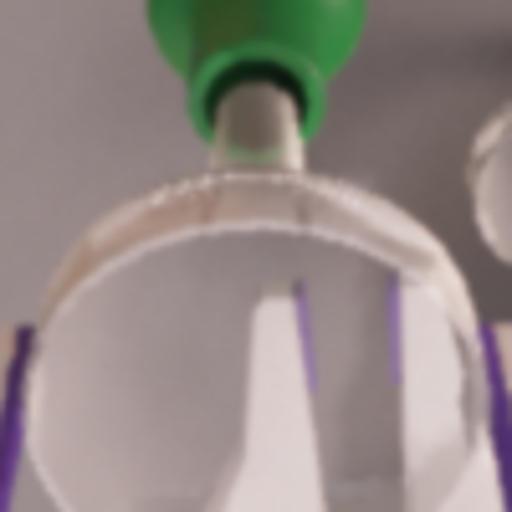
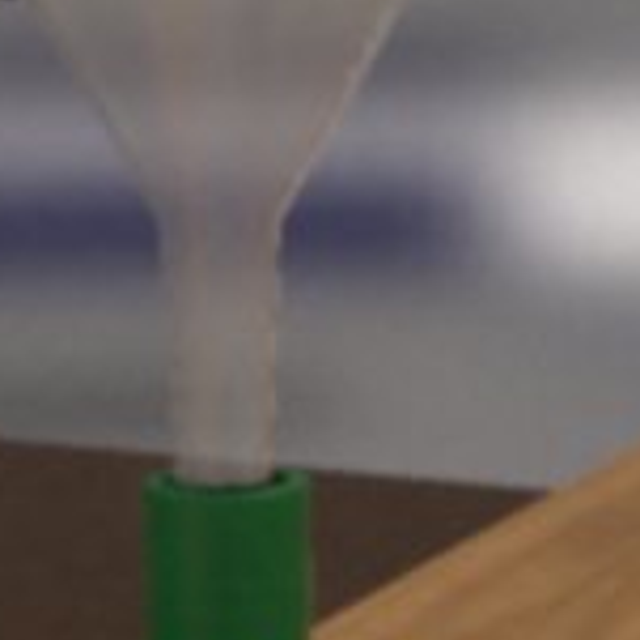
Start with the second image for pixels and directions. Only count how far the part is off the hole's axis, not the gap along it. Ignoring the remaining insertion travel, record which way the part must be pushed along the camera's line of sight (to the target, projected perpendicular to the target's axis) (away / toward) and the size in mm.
Away, 1.8 mm
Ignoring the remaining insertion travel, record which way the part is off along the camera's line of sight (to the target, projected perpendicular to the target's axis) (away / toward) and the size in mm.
Toward, 1.8 mm
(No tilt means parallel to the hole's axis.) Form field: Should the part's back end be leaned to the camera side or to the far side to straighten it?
The back end should be leaned 3° to the camera side.
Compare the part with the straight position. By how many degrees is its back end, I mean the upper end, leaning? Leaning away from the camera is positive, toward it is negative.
+3°
